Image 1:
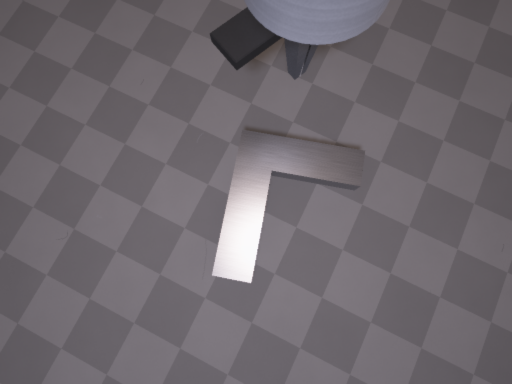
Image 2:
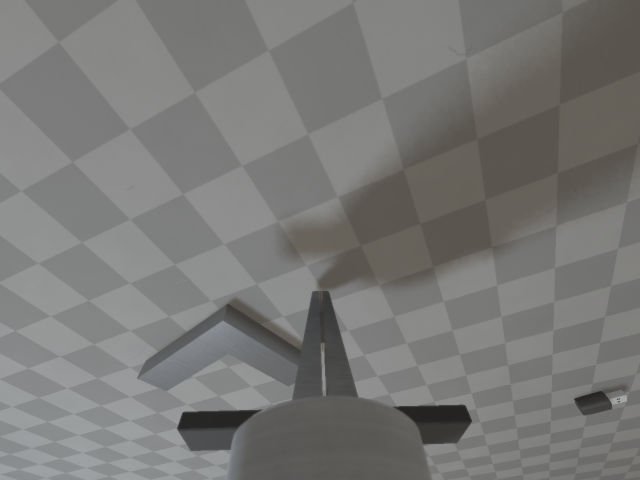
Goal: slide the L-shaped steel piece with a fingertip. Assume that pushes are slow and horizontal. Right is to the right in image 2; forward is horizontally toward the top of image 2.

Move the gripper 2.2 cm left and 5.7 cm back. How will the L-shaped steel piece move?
It slides, and turns clockwise by about 15° (seen from above).

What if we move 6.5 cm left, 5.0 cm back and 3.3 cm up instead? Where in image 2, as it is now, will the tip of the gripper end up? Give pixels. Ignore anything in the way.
(198, 410)
